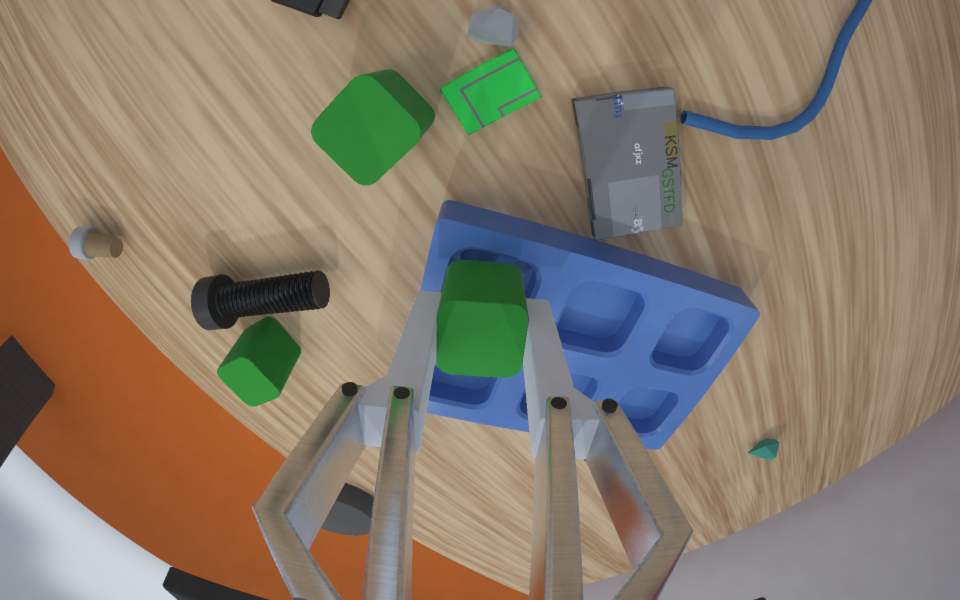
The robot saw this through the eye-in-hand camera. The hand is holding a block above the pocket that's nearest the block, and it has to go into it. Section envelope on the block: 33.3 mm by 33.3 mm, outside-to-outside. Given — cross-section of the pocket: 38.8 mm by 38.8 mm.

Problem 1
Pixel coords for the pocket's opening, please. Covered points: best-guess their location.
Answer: (488,293)
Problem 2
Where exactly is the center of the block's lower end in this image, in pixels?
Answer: (482,295)
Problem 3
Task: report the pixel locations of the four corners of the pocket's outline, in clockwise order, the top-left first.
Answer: (457,246), (542,268), (516,335), (438,317)
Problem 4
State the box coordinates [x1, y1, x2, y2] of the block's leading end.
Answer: [444, 258, 523, 329]
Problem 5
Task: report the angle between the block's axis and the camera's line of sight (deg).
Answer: 27°
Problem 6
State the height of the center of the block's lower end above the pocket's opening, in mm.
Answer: 2.7 mm
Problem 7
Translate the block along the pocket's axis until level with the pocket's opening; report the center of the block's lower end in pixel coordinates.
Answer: (482,291)
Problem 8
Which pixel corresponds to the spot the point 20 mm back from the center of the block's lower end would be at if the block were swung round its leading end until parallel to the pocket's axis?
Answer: (481,321)
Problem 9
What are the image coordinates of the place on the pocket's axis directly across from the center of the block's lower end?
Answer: (488,296)
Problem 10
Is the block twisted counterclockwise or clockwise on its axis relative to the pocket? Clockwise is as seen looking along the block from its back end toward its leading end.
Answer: Counterclockwise
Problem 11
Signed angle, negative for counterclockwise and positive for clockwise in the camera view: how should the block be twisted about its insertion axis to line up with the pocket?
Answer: 11°
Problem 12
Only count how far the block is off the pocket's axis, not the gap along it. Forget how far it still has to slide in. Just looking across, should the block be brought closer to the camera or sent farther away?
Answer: farther away
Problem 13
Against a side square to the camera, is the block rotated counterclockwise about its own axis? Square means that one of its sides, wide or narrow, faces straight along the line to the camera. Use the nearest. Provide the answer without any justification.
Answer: No
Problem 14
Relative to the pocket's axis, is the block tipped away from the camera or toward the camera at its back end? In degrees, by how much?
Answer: Toward, 6°
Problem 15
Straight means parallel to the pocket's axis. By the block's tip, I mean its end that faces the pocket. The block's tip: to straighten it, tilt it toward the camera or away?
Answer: Toward, by 6°.
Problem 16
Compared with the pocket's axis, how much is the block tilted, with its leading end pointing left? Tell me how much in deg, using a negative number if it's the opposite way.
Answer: 0
